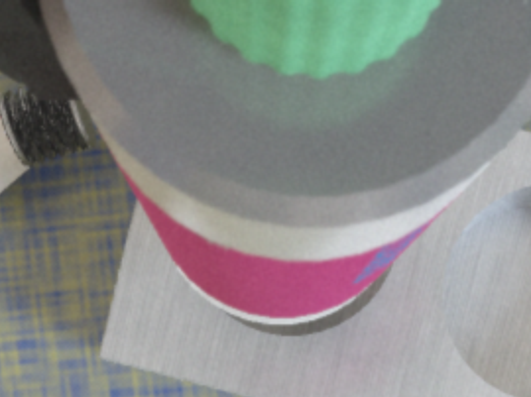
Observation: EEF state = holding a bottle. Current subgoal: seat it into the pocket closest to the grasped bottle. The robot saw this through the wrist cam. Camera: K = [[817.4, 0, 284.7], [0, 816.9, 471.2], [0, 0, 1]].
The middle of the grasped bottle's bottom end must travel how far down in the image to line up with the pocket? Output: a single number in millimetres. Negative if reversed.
-1.9
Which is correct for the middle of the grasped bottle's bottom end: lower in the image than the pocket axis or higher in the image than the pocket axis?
lower
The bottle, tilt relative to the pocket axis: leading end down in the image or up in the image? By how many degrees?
up, 1.2 deg
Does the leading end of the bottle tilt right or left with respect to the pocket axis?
left
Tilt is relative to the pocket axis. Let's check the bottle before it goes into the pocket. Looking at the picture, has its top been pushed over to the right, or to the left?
Right
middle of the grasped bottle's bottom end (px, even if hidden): (279, 202)
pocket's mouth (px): (291, 227)
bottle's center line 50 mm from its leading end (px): (292, 101)
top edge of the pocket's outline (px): (291, 117)
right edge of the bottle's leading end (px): (389, 203)
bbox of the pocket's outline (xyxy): [185, 117, 399, 335]
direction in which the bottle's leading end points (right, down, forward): [-0.04, -0.08, 1.00]
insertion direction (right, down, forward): [0.04, -0.06, 1.00]
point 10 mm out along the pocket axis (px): (290, 215)
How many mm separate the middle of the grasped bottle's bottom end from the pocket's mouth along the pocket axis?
Hard to tell from nearly end-on: probably 25 to 44 mm. A look from the side would settle it.
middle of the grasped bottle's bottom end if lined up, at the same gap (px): (286, 191)
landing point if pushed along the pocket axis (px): (286, 236)
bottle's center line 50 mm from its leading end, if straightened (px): (258, 92)
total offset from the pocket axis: 2.3 mm
